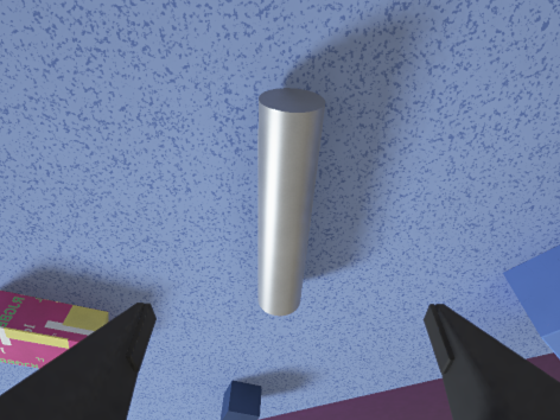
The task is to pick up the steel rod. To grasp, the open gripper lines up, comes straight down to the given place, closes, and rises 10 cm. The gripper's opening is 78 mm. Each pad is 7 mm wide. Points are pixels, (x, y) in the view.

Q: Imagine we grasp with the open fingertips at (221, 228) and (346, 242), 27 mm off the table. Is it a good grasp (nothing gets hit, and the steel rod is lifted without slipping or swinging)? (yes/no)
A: no
